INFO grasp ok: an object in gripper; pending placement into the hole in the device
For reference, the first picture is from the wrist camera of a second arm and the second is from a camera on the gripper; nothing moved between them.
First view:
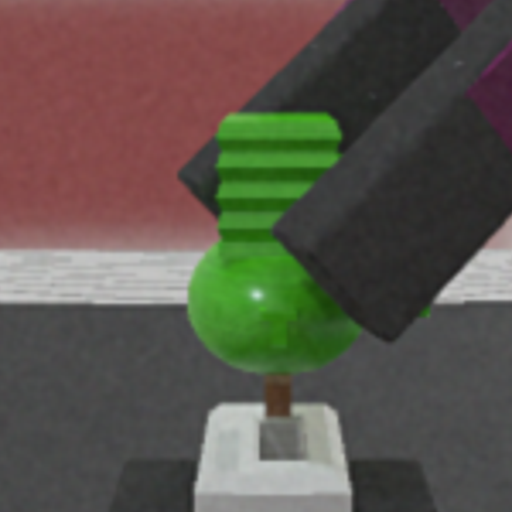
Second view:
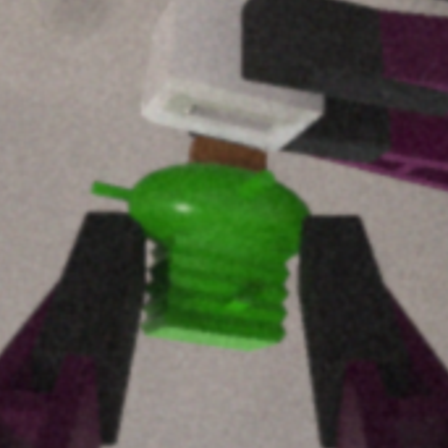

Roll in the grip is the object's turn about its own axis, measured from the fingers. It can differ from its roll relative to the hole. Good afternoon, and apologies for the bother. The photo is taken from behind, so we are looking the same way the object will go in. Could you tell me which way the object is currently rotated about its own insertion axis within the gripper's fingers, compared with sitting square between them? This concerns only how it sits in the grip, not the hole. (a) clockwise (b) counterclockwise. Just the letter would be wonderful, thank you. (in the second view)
a
